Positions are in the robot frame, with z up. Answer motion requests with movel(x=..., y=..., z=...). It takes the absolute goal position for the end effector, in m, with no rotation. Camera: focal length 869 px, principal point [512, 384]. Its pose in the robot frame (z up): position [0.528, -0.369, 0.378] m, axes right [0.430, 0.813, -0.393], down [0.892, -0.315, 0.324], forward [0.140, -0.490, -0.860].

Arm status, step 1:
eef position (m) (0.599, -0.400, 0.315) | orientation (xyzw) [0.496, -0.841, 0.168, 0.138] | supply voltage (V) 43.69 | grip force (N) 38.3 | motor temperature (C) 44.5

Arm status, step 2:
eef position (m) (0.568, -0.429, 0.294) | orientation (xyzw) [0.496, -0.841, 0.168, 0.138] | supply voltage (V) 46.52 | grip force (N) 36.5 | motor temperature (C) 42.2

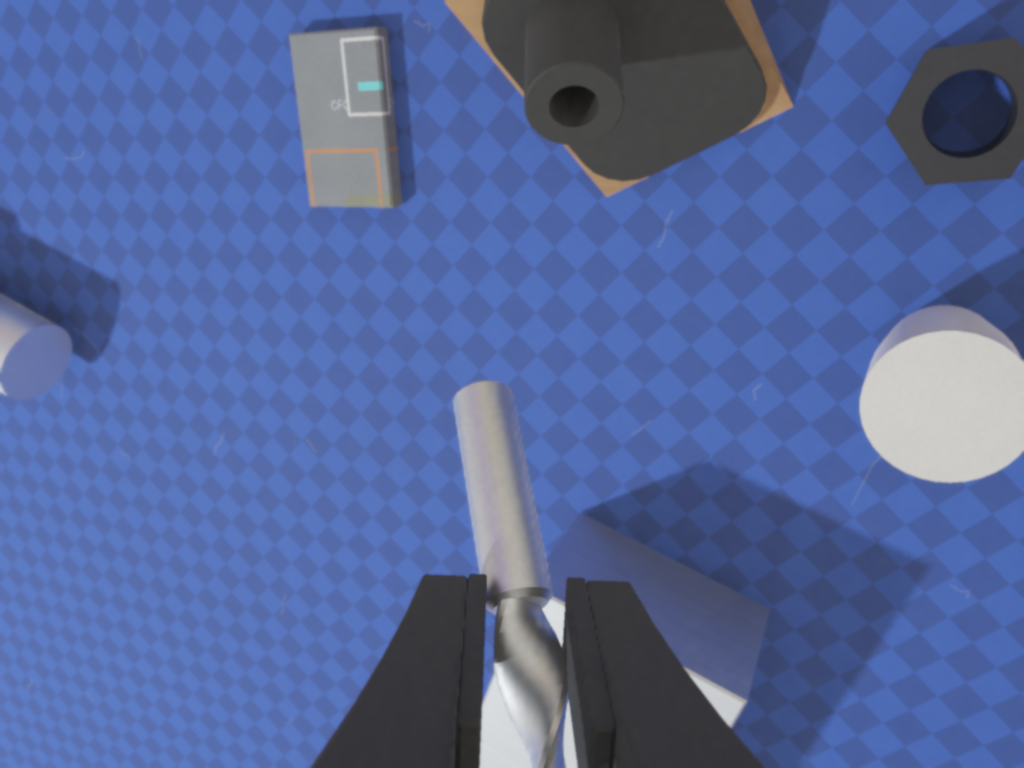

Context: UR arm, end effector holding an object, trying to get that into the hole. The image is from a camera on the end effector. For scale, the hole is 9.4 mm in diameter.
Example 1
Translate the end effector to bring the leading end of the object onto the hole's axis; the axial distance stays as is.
movel(x=0.575, y=-0.418, z=0.288)
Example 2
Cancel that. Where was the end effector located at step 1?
(0.599, -0.400, 0.315)
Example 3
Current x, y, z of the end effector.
(0.568, -0.429, 0.294)
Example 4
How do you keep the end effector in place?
movel(x=0.568, y=-0.429, z=0.294)
